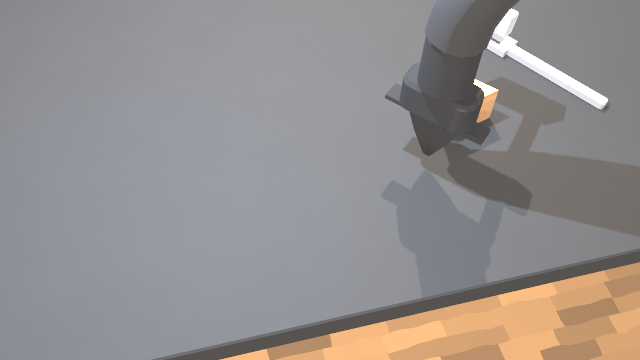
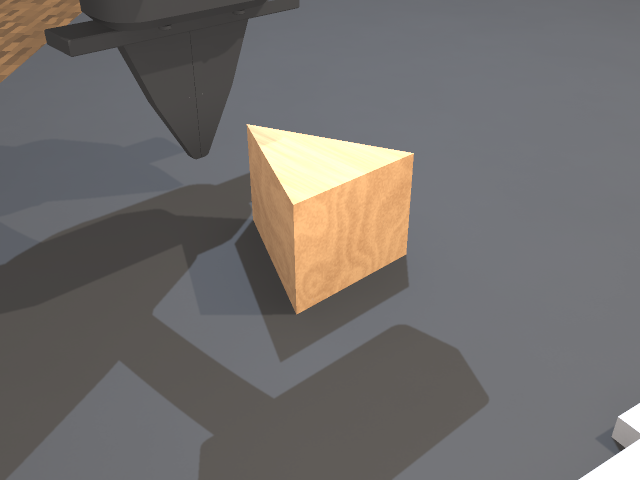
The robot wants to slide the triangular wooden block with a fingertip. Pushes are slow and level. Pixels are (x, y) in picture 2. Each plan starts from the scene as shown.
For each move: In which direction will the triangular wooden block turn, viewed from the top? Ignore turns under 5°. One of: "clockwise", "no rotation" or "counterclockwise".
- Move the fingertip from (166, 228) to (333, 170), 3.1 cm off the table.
clockwise
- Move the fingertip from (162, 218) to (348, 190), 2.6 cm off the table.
clockwise
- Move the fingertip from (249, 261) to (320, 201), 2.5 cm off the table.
counterclockwise
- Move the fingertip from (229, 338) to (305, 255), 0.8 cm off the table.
counterclockwise
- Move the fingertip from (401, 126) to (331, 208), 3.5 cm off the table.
clockwise
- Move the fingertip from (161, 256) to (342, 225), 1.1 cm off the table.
clockwise
